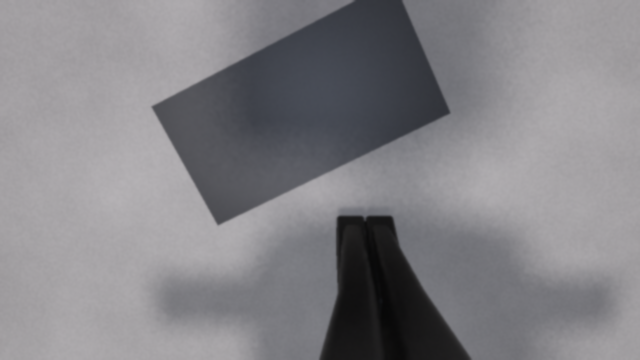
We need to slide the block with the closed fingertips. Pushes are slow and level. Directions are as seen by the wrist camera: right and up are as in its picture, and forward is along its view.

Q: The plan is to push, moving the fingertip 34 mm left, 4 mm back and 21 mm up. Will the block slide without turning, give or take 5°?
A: No.
